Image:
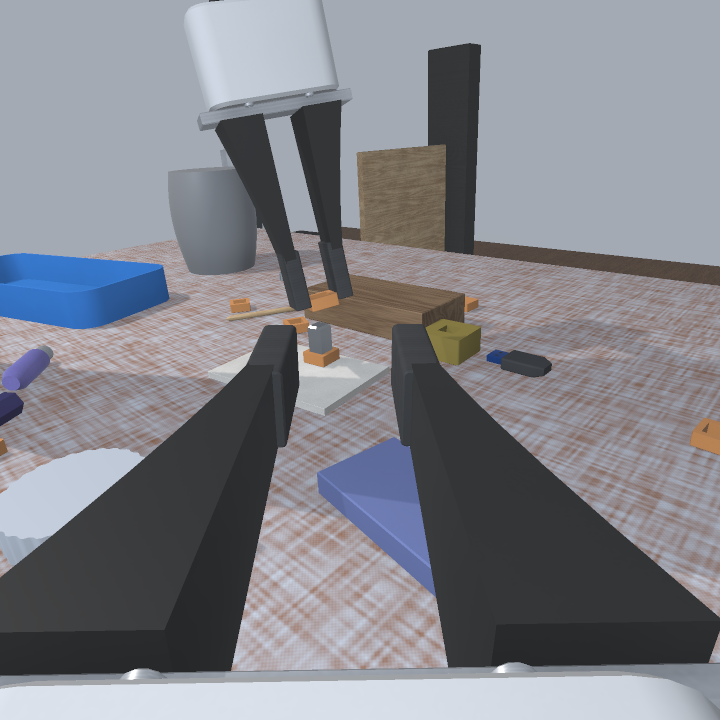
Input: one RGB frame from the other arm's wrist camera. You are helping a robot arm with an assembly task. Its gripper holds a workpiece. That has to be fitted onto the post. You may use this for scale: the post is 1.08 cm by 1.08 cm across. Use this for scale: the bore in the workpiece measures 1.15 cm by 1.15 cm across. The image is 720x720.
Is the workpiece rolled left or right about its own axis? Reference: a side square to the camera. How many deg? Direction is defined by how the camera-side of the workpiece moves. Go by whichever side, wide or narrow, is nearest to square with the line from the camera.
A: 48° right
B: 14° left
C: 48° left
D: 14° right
D
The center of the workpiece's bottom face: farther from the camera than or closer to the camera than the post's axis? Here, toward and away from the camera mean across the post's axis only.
closer
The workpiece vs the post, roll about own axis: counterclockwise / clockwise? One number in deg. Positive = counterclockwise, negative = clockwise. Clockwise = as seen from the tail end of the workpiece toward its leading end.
-33
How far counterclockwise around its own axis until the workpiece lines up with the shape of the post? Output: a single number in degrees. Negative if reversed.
33
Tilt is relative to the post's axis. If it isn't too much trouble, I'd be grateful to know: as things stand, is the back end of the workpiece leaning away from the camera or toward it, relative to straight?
Away
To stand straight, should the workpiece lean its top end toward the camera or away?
toward
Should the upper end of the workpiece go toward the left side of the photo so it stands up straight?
No
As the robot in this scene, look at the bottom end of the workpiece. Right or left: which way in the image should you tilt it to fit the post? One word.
left
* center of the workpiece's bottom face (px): [322, 306]
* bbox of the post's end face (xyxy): [310, 321, 327, 327]
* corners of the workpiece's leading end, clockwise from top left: [305, 308], [331, 301], [339, 304], [313, 312]
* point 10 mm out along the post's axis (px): [317, 309]
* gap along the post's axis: 14 mm
